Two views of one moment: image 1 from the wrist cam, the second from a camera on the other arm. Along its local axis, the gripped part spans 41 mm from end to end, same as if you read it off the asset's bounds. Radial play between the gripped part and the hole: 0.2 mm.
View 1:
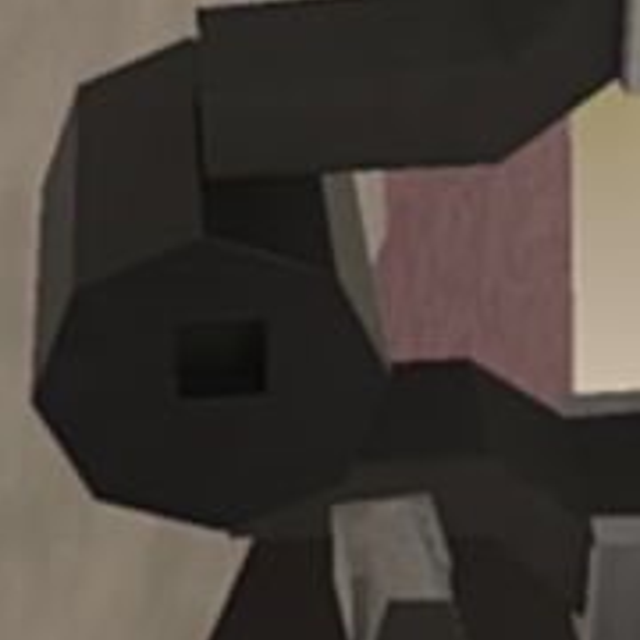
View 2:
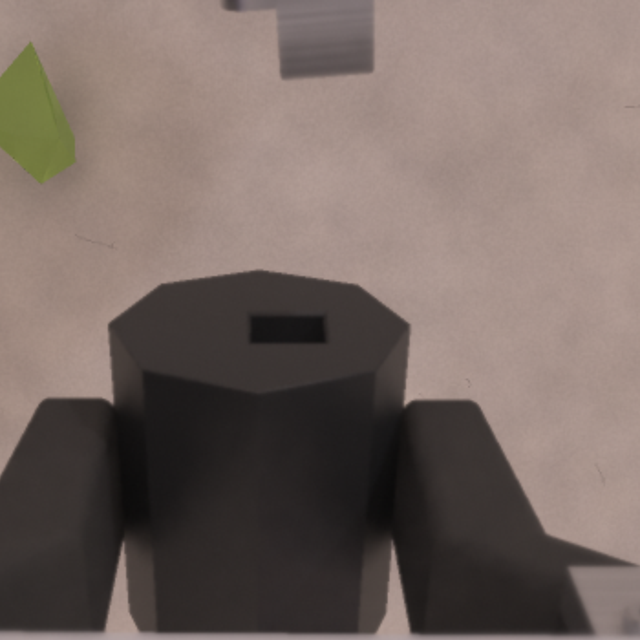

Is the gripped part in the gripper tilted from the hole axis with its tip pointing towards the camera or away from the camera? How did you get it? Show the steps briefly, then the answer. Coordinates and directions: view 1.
Tip at (380, 533)
10 mm back along its center line: (404, 620)
If it were straight, that would be at (393, 613)
The difference has a component of 8.5 px away from the camera
At about 9.78 px/mm, that's 8.5 / 9.78 = 0.9 mm
Its tail end leans asin(0.9 / 10) = 5° that way, so its tip points towards the camera
Final answer: Towards
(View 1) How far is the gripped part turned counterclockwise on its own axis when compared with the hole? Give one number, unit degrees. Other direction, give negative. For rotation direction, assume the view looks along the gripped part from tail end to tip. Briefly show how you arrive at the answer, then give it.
Across its tip, its midline runs from (332, 539) to (427, 526)
Matched to the hole, that would run from (332, 539) to (427, 527)
So it's rolled about 0°
Final answer: 0
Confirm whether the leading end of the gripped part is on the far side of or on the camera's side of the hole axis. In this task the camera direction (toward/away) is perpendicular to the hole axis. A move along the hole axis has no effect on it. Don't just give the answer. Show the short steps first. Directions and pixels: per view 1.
View 1: tip at (380, 533), hole at (220, 363)
View 2: tip at (324, 64), hole at (287, 326)
Let g be the gap along the axis, d the offset away from view 1's camera, and s the offset to the right in view 1
s ≈ 11.9 mm
In view 1 it looks 14.6 mm out along the axis: 0.56 g + 0.83 d - 0.04 s = 14.6
In view 2 it looks 22.5 mm out along the axis: 0.92 g - 0.04 d - 0.4 s = 22.5
Solving: g = 29.6 mm, d = -1.8 mm
Final answer: Camera's side
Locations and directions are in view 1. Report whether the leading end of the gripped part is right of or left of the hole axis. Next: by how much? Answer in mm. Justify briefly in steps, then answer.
Tip at (380, 533), hole at (220, 363)
Gap along the axis ≈ 29.6 mm
Pushed straight in, it lands at (347, 333)
Its miss has a component of 129.4 px right
Scale that way ≈ 10.88 px/mm
Offset = 129.4 / 10.88 = 11.9 mm
Final answer: 11.9 mm right
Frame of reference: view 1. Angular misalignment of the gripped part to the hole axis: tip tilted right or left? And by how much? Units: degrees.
5 deg left
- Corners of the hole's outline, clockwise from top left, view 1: (173, 328), (263, 323), (267, 397), (178, 402)
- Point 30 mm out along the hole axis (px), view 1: (236, 570)
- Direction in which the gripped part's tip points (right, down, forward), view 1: [-0.20, -0.64, 0.74]
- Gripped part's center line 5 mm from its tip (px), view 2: (322, 2)
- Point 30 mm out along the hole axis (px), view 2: (293, 35)
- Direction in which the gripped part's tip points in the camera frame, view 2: [0.08, 0.79, 0.60]
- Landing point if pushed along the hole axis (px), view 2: (313, 373)
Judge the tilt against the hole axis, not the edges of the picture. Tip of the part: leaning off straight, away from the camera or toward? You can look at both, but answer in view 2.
Away
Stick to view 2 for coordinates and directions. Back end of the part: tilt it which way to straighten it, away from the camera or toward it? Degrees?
Away from the camera, 5°
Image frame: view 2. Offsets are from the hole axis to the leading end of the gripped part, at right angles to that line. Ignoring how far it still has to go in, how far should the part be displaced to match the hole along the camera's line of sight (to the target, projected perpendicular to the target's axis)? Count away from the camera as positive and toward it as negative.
+11.7 mm
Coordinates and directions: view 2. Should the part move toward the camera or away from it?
away
